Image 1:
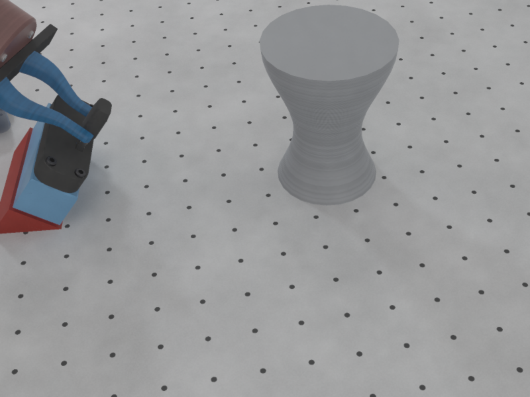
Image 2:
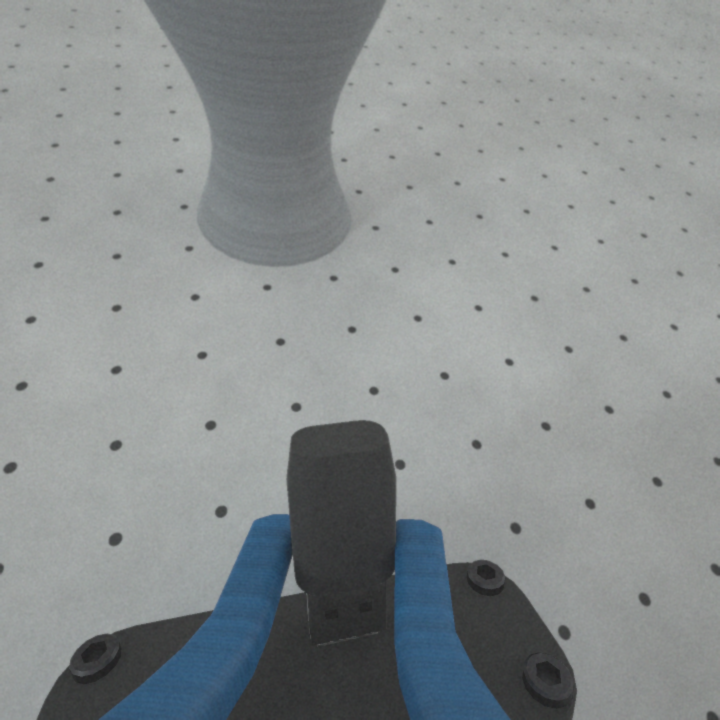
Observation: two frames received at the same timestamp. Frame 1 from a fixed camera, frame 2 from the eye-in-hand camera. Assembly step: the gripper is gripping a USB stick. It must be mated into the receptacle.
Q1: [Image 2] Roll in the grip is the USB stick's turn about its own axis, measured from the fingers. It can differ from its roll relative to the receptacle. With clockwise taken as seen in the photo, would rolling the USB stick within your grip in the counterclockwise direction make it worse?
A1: Yes
